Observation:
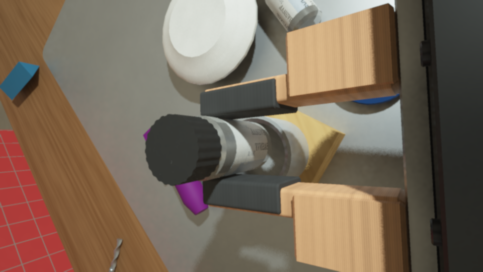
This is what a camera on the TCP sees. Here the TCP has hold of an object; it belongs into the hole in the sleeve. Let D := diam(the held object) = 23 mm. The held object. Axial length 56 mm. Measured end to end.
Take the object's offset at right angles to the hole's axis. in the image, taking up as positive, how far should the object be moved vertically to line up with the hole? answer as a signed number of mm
-4.4 mm
